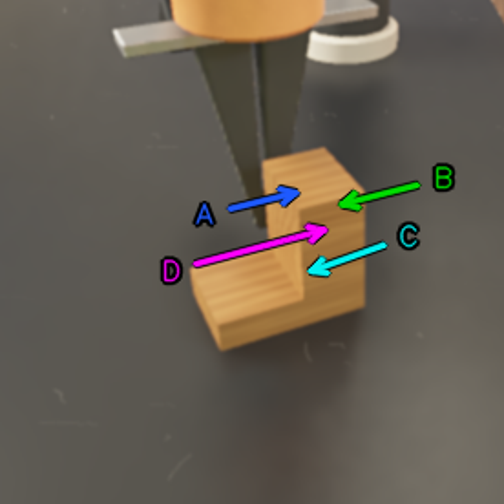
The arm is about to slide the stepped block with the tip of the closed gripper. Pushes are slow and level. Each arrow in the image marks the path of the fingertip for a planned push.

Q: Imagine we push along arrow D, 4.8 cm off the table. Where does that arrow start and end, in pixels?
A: From [195, 263] to [323, 230]

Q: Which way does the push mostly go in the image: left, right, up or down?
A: right

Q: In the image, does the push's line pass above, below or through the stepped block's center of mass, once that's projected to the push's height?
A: Below it

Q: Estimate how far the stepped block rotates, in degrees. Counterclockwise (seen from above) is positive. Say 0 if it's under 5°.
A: 32
